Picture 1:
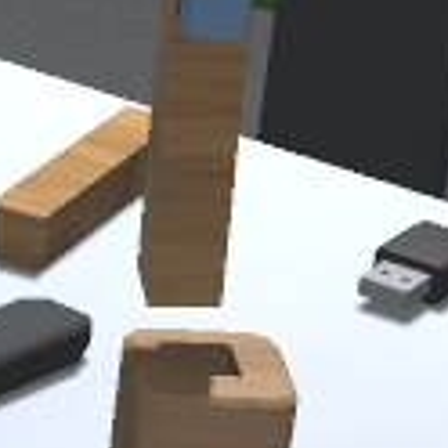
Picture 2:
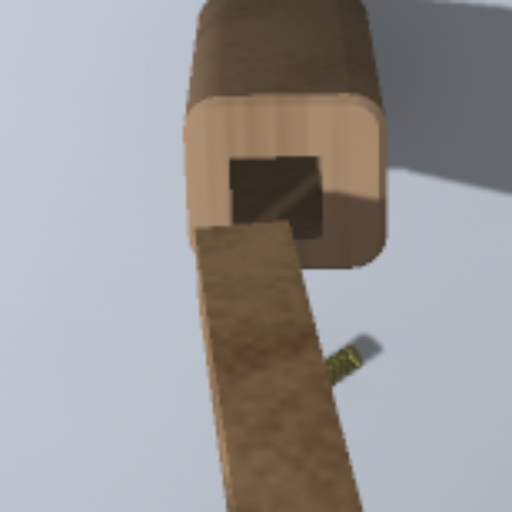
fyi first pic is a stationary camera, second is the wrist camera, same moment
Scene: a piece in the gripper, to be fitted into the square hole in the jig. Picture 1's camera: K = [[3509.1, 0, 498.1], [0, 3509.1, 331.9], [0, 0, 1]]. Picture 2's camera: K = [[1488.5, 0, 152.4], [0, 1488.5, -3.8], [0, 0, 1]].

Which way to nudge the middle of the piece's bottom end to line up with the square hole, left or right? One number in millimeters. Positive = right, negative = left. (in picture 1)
5.2
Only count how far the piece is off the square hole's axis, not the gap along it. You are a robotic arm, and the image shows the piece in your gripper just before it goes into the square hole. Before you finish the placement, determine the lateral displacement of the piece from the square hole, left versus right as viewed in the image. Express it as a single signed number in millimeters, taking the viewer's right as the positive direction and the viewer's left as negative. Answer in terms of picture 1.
-5.2 mm
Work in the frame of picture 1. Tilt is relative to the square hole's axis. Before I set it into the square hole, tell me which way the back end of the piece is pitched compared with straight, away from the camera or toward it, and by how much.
Toward the camera by 8°
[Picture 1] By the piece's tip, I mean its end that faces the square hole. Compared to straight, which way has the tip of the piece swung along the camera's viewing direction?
Away from the camera
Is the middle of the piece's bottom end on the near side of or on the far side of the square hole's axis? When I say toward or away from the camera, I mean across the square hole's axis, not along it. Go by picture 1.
far side
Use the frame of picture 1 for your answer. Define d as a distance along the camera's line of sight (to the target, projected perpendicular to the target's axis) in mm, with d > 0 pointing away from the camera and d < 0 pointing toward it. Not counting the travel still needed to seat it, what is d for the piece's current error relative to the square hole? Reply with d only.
3.8
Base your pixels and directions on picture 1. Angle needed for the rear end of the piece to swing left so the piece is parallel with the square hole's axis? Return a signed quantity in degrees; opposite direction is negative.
-2
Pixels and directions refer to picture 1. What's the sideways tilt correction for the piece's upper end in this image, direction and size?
Right, 2°
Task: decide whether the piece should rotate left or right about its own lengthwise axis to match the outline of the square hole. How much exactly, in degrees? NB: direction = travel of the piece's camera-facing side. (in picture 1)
0°
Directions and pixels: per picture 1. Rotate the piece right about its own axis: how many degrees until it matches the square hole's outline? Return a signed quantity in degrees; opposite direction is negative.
0
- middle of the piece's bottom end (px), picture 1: [178, 289]
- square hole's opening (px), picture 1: [199, 358]
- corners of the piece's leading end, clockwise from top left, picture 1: [140, 271], [207, 271], [218, 307], [149, 307]
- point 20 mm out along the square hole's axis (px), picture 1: [213, 255]
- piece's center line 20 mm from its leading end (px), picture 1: [188, 190]
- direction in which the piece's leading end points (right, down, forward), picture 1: [-0.13, 0.85, 0.52]
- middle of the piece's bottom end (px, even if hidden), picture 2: [242, 262]
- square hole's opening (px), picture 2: [276, 198]
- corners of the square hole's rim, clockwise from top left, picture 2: [228, 157], [321, 156], [322, 238], [232, 239]
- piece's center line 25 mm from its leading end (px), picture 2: [264, 371]
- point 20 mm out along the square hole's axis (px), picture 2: [276, 267]
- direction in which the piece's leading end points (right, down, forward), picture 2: [-0.05, -0.38, 0.92]
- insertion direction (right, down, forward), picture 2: [0.08, -0.33, 0.94]
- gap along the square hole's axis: 11.1 mm
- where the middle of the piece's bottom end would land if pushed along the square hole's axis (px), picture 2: [244, 225]
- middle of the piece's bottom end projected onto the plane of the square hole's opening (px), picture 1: [171, 345]
